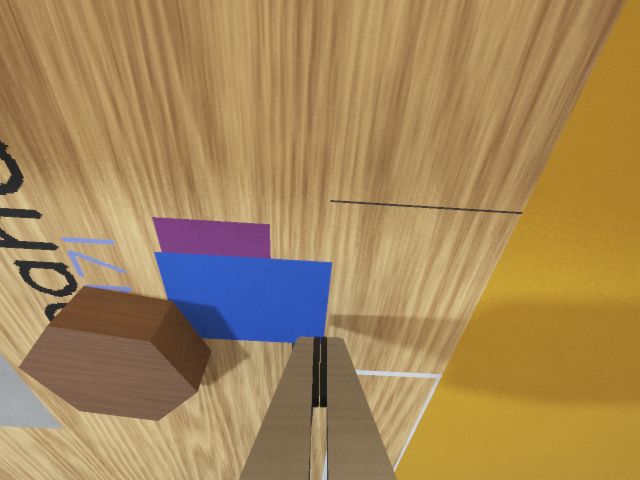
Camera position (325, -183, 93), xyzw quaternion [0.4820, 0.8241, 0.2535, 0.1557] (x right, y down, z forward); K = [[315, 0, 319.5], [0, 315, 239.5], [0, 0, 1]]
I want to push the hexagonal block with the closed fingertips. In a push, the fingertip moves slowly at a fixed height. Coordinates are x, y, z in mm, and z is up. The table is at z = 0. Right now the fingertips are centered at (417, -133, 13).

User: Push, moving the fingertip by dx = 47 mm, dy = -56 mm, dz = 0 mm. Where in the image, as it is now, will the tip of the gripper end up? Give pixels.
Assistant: (152, 360)

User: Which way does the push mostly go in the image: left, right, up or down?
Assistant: left

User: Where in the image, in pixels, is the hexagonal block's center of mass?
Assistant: (123, 358)

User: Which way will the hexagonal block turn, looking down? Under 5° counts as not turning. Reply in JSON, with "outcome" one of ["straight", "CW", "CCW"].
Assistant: {"outcome": "straight"}

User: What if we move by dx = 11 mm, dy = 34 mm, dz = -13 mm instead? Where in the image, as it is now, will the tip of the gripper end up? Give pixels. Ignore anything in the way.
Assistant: (371, 355)

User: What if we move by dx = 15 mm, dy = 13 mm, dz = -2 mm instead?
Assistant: (329, 366)

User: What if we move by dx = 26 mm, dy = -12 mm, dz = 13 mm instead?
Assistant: (260, 395)

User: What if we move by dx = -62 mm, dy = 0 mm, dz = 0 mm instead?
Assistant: (420, 227)

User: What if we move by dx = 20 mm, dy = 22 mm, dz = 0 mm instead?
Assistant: (340, 381)

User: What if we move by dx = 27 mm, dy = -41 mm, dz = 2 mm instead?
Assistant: (197, 348)
